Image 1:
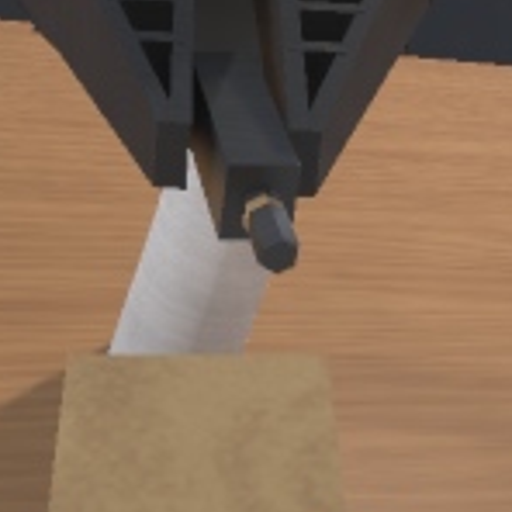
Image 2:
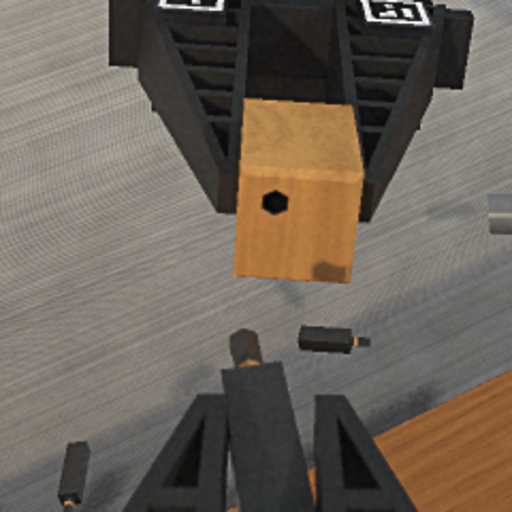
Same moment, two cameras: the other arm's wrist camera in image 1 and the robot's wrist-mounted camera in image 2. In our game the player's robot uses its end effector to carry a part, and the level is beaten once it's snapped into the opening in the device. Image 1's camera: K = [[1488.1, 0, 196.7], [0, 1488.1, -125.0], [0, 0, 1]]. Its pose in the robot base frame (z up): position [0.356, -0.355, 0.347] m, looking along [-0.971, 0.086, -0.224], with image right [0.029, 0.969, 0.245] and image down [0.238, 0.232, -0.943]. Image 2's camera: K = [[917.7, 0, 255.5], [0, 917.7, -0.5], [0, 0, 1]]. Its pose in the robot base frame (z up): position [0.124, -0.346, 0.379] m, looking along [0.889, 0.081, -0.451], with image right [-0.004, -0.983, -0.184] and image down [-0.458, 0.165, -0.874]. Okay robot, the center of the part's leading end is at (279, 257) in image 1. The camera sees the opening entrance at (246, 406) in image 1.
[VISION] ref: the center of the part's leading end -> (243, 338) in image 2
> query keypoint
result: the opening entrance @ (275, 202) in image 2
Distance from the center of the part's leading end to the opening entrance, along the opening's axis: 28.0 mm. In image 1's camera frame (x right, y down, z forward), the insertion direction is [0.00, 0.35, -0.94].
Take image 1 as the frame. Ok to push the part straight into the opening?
Not yet. Tilt the part's back end 9 degrees to the right, pivoting on its tip. Roll it 7 degrees clockwise, as seen from its back end. Shift the part 4 mm to the left and 5 mm toward the viewer. Then push it straight in.
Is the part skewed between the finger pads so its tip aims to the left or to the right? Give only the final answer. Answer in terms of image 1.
Right
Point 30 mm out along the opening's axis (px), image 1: (237, 206)
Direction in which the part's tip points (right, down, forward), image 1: [0.16, 0.34, -0.93]
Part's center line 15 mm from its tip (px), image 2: (258, 421)
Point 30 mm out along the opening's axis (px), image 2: (275, 323)
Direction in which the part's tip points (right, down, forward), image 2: [-0.14, -0.36, 0.92]
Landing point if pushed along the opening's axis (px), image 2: (248, 225)
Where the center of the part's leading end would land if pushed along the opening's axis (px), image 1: (297, 453)
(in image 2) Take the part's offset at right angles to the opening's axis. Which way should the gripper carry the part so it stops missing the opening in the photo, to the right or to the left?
It should carry it to the right.
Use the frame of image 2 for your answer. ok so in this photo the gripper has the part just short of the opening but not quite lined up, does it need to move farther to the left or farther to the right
farther to the right
